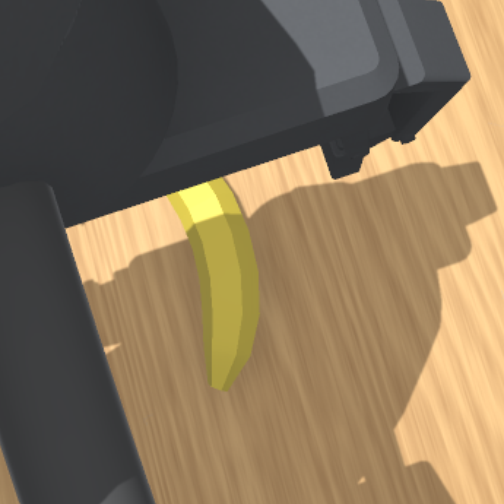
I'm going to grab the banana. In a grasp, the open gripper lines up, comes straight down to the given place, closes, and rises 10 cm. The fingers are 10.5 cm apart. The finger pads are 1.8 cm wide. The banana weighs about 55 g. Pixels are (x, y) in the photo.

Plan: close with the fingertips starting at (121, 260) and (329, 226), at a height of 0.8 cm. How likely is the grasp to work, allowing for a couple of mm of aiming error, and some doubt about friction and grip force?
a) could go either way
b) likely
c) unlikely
b
